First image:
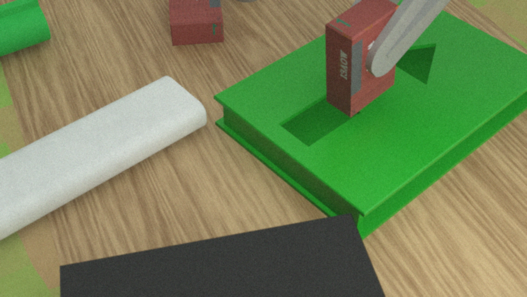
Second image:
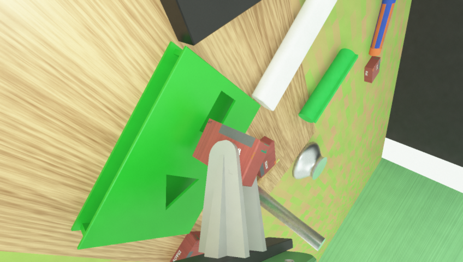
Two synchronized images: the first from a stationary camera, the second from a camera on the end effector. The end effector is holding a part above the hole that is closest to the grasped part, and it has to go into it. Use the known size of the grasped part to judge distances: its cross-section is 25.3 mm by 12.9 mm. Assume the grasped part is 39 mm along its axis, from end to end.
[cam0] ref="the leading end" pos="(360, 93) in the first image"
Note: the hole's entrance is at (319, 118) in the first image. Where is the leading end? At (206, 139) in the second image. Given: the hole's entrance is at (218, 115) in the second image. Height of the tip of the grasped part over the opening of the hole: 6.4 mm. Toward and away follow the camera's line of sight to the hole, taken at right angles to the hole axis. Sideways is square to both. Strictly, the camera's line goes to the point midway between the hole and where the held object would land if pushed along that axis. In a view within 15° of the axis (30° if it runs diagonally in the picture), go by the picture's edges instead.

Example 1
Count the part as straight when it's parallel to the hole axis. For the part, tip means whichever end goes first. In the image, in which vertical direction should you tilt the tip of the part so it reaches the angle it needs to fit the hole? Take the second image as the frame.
Up

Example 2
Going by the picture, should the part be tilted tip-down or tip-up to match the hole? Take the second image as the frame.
tip-up

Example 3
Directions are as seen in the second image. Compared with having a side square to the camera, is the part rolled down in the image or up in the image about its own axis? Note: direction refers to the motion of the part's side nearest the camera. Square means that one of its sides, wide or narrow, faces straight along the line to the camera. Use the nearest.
down

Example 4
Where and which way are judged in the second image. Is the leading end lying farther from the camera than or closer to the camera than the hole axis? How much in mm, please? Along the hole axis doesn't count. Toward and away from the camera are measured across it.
closer, 3.8 mm

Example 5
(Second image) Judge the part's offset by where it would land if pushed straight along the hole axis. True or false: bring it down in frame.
False

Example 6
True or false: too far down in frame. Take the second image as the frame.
True

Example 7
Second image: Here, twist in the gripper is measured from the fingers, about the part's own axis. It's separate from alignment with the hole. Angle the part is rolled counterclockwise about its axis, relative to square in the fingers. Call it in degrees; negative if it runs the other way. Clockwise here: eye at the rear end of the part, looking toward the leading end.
0

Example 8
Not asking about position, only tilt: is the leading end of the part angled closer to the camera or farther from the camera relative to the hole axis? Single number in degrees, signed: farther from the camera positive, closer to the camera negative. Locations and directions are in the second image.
0
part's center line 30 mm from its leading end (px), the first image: (362, 34)
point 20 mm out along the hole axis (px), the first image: (323, 78)
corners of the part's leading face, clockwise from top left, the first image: (328, 102), (369, 72), (391, 85), (350, 117)
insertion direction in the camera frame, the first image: [0.00, 0.70, 0.71]
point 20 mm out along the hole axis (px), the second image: (239, 126)
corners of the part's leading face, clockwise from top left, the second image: (208, 119), (219, 124), (204, 158), (192, 154)
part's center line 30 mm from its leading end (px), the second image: (242, 157)
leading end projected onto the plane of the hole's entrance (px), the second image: (200, 135)
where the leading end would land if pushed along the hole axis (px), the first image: (358, 106)
